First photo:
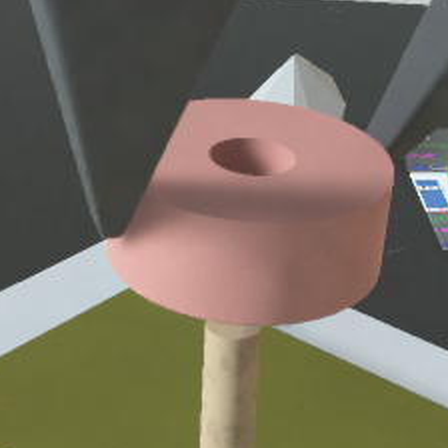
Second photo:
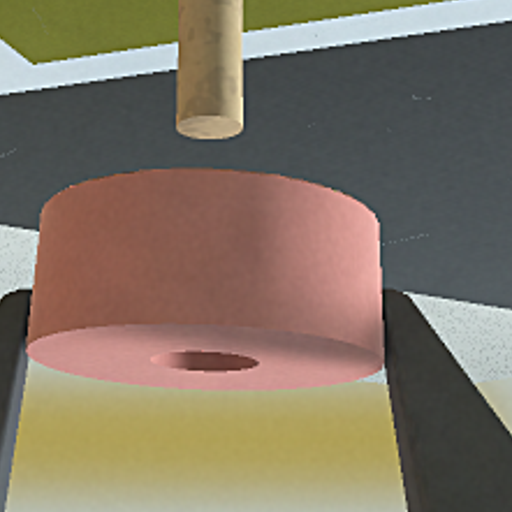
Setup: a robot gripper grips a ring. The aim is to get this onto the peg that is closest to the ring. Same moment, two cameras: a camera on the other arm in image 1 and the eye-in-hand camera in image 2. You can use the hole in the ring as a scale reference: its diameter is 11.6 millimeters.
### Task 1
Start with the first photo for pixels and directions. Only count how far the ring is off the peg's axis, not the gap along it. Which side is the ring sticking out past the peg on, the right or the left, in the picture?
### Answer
right
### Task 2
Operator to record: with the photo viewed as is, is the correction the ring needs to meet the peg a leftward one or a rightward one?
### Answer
Leftward
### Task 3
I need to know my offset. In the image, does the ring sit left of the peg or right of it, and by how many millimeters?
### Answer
Right of it, 0.8 mm
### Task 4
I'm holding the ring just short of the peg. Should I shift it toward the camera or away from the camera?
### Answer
I should shift it away from the camera.
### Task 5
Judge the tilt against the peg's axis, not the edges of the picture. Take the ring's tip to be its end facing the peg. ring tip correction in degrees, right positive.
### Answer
2
